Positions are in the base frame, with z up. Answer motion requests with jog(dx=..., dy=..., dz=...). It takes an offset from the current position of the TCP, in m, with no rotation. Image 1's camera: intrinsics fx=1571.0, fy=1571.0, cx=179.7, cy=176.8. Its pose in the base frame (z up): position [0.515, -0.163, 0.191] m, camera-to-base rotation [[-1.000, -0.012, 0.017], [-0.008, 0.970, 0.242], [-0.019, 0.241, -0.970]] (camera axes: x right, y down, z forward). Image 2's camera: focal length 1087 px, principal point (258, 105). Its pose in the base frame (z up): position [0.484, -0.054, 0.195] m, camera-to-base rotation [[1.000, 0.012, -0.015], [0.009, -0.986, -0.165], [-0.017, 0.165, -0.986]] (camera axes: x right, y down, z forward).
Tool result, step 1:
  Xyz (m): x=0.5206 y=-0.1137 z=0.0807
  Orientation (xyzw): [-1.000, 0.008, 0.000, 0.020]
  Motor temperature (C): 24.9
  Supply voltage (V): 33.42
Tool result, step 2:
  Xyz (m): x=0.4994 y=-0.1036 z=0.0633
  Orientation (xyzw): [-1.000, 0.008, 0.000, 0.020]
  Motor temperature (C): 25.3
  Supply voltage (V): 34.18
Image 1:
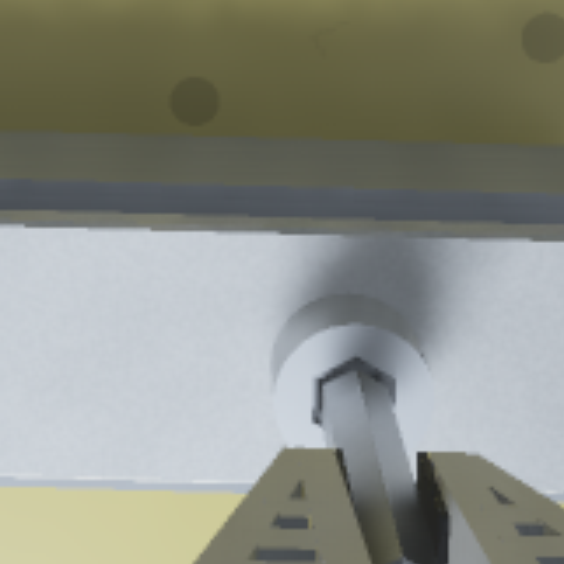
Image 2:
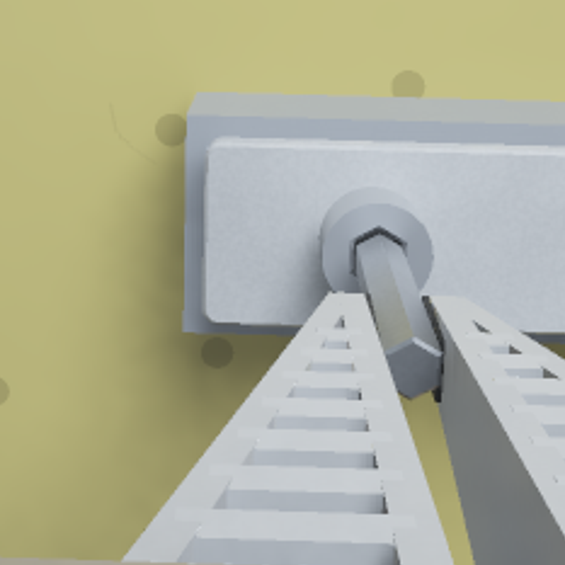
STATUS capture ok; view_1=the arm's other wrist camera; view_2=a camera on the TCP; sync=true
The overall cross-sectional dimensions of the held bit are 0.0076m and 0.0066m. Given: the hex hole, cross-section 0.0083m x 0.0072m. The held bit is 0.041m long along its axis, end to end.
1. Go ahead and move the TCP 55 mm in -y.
jog(dx=0.0000, dy=-0.0550, dz=0.0000)

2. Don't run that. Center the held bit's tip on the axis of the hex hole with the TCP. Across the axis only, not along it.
jog(dx=-0.0001, dy=0.0000, dz=0.0000)
